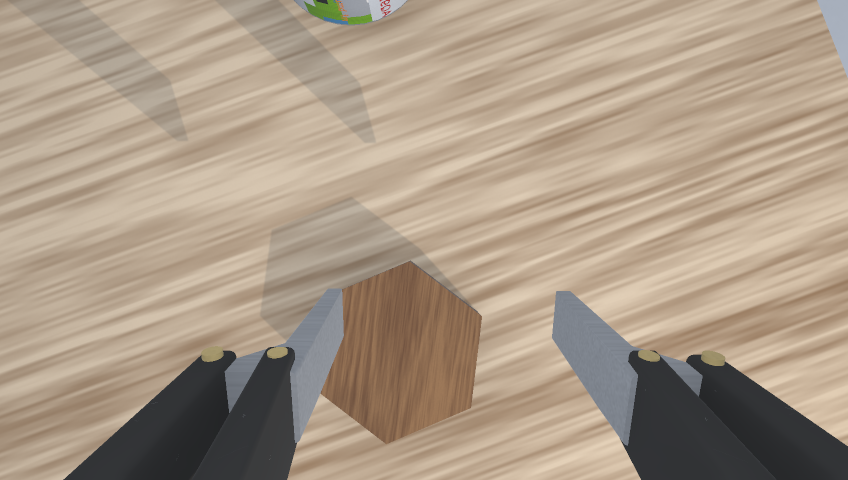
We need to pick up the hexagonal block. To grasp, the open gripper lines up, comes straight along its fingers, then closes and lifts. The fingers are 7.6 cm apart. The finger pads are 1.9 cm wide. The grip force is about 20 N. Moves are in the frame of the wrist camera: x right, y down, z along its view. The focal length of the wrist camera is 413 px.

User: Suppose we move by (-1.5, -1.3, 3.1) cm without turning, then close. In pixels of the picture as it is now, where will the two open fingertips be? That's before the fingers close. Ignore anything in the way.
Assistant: (322, 270) and (496, 272)

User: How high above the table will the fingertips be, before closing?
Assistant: 1.9 cm

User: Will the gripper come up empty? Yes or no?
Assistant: Yes

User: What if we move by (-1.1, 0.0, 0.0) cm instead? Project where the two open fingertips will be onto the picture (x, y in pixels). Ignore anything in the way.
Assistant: (311, 313) and (522, 315)

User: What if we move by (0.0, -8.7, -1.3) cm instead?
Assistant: (335, 56) and (566, 59)

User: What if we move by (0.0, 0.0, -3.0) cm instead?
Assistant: (322, 331) and (587, 334)
